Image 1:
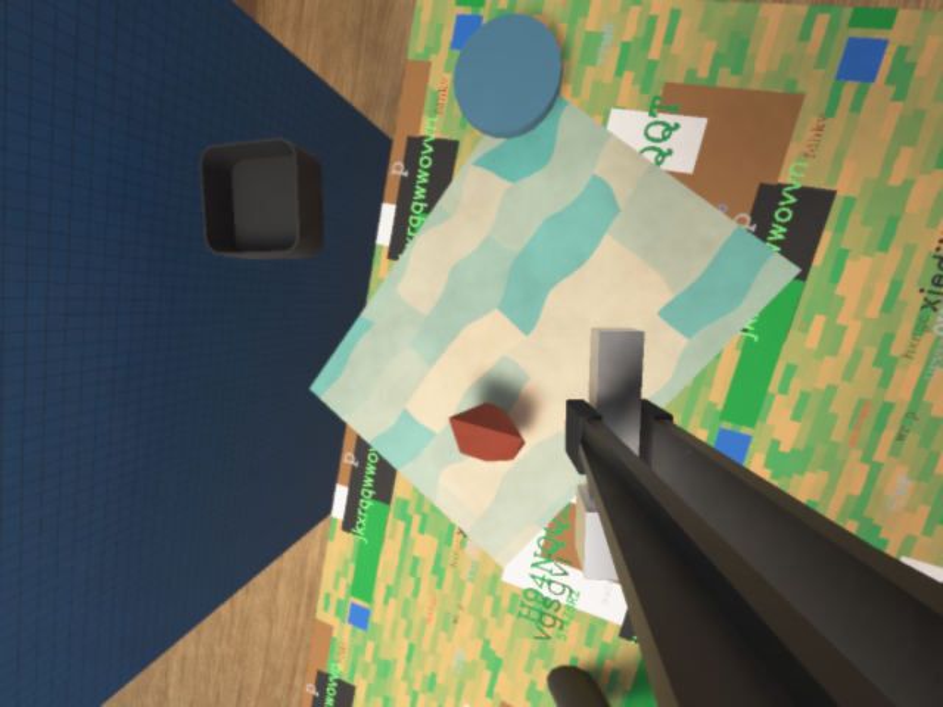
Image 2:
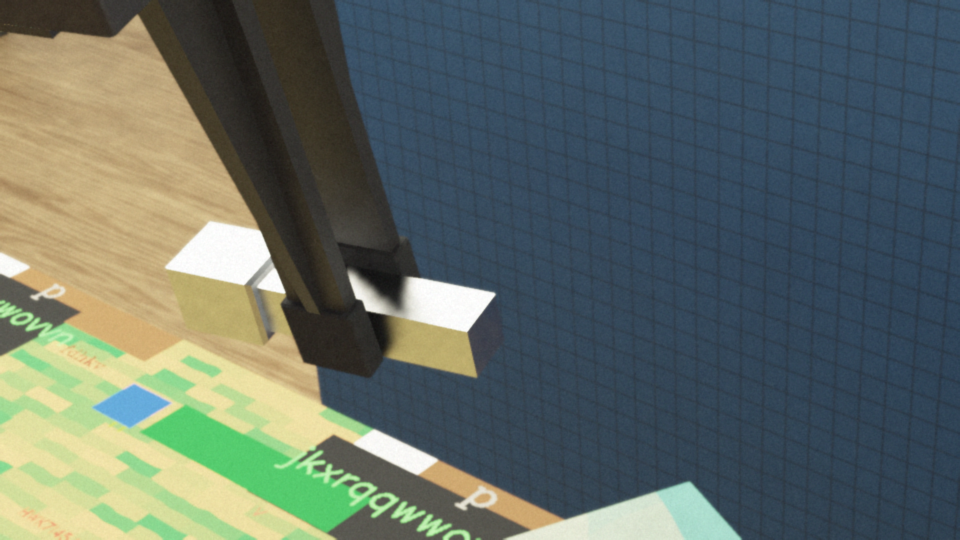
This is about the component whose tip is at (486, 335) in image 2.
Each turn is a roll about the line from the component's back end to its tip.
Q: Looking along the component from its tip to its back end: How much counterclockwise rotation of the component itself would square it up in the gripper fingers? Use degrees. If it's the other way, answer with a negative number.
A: 5
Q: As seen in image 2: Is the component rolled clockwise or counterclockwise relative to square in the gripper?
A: Clockwise
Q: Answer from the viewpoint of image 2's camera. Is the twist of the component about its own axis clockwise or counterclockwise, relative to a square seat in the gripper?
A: Clockwise
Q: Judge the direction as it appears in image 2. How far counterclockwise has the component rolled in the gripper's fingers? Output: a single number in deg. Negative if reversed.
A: -5
